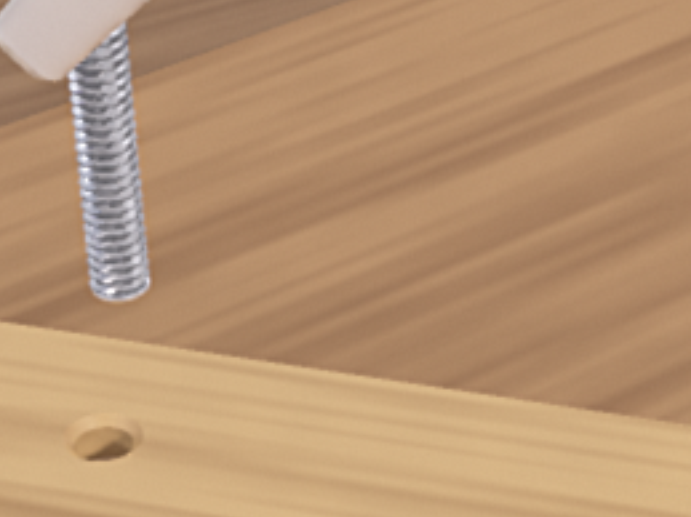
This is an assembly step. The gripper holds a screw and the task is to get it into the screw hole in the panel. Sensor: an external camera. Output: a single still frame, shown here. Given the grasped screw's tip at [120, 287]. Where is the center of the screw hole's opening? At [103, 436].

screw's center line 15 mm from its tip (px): [105, 130]
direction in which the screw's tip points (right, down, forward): [0.03, 0.80, 0.60]
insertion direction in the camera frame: [0.03, 0.80, 0.59]
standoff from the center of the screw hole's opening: 16.1 mm
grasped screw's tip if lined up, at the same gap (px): [86, 281]
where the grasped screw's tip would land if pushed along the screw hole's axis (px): [135, 442]
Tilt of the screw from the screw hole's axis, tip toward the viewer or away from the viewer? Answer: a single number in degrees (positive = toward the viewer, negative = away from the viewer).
0
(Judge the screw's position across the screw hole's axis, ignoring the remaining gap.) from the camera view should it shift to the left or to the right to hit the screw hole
to the left
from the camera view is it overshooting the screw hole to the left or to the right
to the right
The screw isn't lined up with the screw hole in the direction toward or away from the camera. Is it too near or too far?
Too near
